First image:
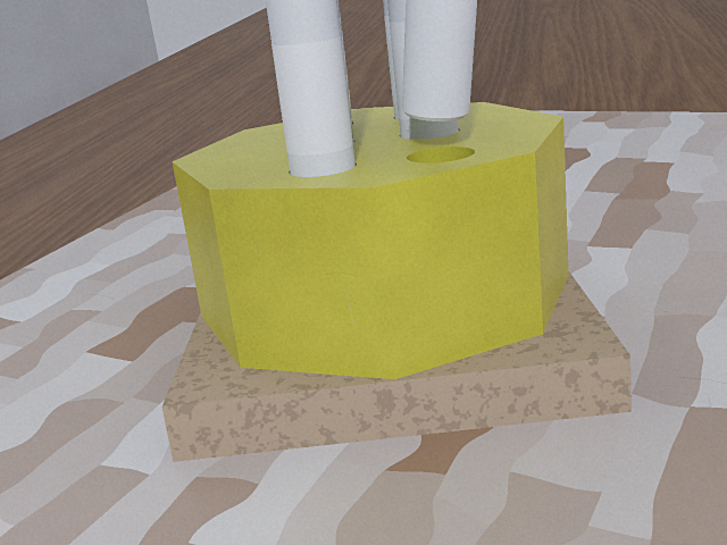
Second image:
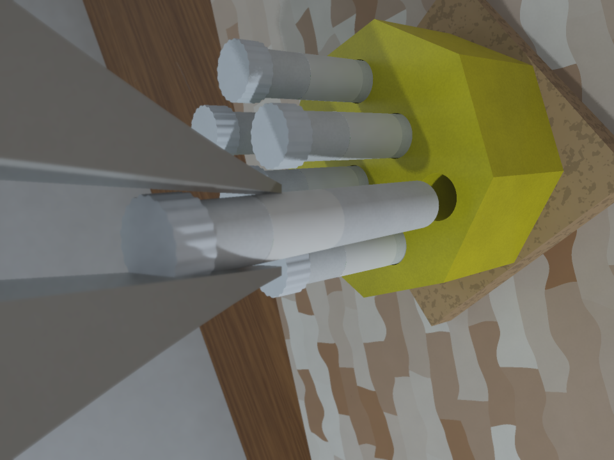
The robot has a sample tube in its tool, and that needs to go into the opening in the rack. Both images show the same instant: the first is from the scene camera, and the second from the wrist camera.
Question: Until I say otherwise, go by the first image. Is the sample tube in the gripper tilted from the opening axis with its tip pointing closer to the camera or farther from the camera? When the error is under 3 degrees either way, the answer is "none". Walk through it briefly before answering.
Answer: If it were straight, the sample tube would be seen about 80° from end-on
It's seen about 75° from end-on
Its tail end leans 80 - 75 = 5° closer to the camera, so its tip points farther from the camera
Answer: farther

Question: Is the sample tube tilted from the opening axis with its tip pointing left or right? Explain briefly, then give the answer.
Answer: Tip at [435, 113]
20 mm back along its center line: [439, 30]
If it were straight, that would be at [428, 30]
The difference has a component of 11.2 px right
At about 4.22 px/mm, that's 11.2 / 4.22 = 2.7 mm
Its tail end leans asin(2.7 / 20) = 8° that way, so its tip points left
Answer: left
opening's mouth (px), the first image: [440, 154]
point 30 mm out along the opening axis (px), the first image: [430, 32]
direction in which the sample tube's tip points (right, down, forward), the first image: [-0.02, 0.91, 0.42]
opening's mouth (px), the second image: [436, 197]
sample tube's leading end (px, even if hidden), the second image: [418, 204]
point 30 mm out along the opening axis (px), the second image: [379, 204]
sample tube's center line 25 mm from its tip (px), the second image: [377, 210]
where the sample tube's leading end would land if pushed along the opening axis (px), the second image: [437, 201]
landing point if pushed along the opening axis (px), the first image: [438, 156]

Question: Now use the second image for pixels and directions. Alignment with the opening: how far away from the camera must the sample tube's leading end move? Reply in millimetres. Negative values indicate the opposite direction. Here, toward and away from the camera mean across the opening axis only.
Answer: 0.4
